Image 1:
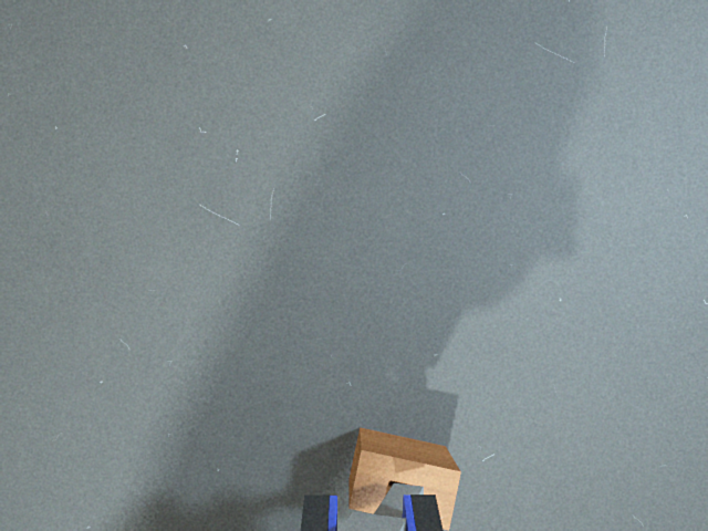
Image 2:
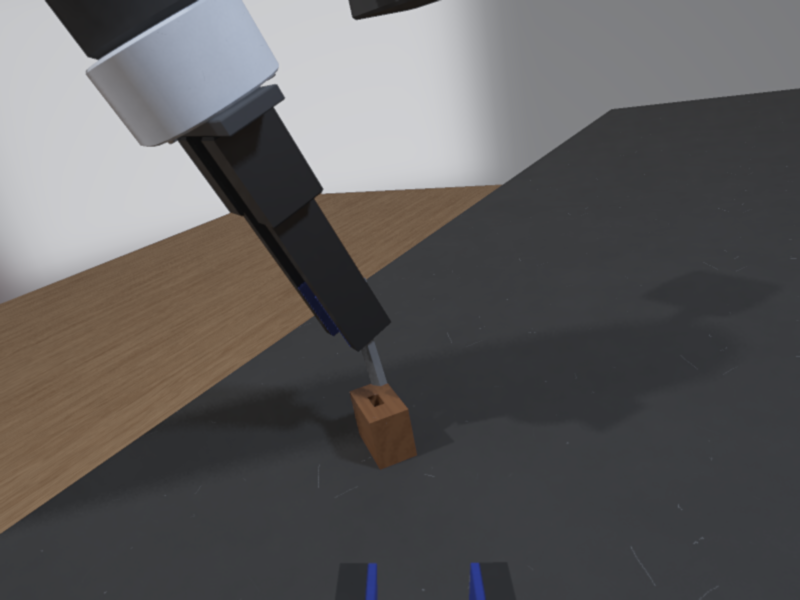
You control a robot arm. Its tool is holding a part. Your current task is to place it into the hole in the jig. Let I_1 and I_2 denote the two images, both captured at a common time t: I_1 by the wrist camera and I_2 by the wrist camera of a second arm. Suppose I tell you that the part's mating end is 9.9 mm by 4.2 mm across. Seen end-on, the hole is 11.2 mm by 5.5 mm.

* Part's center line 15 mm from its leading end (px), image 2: (370, 356)
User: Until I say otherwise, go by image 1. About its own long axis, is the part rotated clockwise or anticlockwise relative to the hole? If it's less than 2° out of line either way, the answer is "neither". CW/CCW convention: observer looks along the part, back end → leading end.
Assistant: Anticlockwise
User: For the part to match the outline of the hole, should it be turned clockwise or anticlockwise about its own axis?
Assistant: Clockwise
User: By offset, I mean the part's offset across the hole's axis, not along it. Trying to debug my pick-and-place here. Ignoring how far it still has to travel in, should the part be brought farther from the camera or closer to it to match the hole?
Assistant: Farther
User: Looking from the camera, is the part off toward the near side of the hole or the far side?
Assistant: Near side
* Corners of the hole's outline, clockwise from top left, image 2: (367, 396), (377, 393), (384, 403), (374, 406)
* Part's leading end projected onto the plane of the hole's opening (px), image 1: (405, 481)
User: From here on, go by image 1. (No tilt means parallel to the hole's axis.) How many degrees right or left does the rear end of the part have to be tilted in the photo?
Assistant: 16° right.
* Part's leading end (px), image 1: (408, 491)
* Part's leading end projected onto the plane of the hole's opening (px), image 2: (382, 397)
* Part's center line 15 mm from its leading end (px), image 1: (398, 508)
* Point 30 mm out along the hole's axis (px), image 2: (364, 348)
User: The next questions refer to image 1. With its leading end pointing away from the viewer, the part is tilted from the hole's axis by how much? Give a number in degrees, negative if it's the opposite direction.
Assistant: 7
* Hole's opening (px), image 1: (403, 492)
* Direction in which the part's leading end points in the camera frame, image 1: [0.30, 0.08, 0.95]
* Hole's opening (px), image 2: (375, 400)
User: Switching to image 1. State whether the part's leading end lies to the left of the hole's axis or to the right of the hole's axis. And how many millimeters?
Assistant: Right, 1.7 mm
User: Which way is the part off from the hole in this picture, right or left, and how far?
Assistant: Right, 1.7 mm
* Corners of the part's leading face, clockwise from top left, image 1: (393, 483), (423, 486), (423, 499), (393, 496)
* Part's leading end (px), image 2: (379, 384)
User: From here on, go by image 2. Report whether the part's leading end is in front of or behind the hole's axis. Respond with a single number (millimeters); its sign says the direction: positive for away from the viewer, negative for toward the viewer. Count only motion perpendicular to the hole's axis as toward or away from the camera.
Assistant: 0.8
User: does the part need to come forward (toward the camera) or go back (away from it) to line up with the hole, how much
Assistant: forward, 0.8 mm
